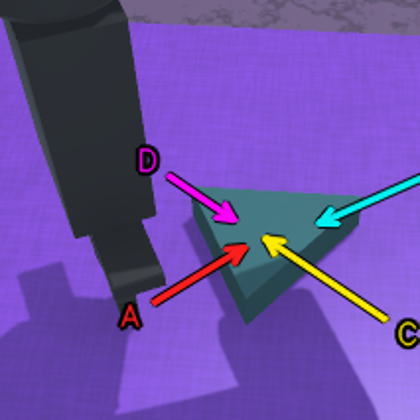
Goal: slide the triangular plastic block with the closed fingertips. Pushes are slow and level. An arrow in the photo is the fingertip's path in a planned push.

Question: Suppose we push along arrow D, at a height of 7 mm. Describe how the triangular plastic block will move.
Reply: It slides, and turns counterclockwise by about 25° (seen from above).
